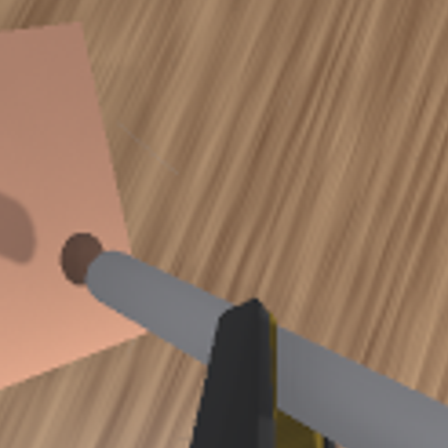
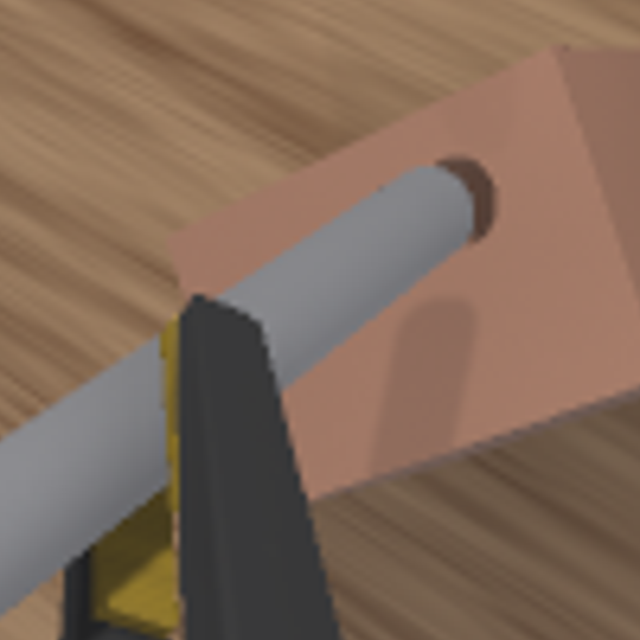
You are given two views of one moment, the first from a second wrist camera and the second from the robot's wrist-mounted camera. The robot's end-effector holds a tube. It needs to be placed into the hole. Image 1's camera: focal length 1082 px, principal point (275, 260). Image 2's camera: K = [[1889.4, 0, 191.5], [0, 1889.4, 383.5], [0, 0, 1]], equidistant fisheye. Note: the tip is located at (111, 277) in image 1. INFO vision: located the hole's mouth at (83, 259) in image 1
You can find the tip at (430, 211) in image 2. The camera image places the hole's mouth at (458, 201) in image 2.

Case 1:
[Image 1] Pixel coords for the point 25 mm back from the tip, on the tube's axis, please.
(175, 311)

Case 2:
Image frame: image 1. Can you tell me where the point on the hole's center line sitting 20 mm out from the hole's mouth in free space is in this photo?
(154, 257)

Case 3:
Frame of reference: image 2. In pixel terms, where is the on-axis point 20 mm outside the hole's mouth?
(337, 213)

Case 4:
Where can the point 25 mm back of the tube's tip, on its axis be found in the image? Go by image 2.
(326, 287)

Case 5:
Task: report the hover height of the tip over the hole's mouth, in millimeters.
9.4

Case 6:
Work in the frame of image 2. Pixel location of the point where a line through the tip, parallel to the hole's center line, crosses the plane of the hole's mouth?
(484, 206)

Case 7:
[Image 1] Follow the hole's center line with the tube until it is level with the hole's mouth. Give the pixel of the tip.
(79, 277)

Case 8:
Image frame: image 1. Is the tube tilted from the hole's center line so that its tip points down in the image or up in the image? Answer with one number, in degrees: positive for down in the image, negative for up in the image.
-11.8

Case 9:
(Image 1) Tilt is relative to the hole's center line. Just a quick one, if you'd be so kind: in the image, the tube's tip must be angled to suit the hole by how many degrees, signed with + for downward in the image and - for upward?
+11.8°

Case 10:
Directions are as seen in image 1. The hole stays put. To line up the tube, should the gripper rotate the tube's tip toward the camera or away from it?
Rotate the tip 13.6° toward the camera.

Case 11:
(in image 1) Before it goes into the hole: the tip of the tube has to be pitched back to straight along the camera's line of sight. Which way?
Toward the lens

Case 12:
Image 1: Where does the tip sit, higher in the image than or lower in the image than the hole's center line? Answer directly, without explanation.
Lower

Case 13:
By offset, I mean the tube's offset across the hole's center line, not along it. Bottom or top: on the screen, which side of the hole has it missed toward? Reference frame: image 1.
bottom

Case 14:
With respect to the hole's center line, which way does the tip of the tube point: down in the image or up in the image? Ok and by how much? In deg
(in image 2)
12.9° up

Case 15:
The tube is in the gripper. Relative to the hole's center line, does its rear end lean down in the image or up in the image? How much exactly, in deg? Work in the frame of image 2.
12.9° down
